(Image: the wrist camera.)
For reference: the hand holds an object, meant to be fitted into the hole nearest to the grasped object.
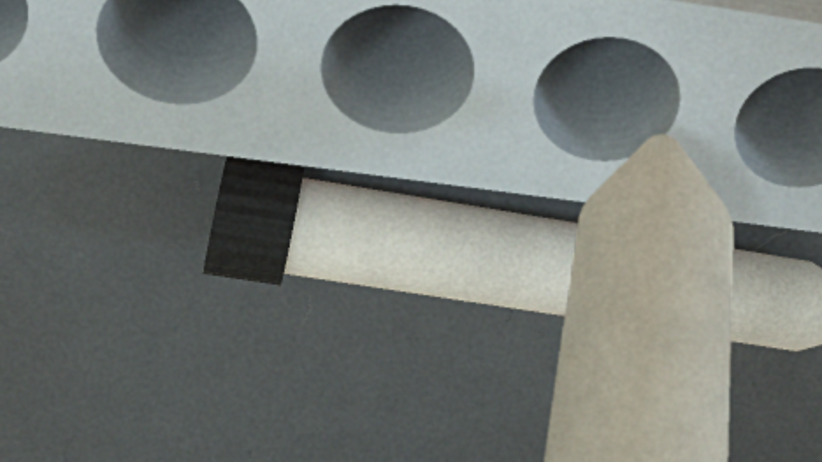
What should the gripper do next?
Swing the object's back end 7° to the right, pivoting on its tip. Move the object 5.2 mm to the left and 0.7 mm toward the viewer. Then slide it straight in.
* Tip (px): (662, 149)
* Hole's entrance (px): (607, 100)
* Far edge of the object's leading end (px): (664, 163)
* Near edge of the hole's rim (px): (599, 37)
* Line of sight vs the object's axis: 36°
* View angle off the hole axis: 33°
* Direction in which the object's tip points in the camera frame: [0.00, -0.53, 0.85]
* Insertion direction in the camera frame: [-0.13, -0.49, 0.86]
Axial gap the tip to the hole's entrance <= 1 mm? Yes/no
No
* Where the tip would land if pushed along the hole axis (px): (655, 99)
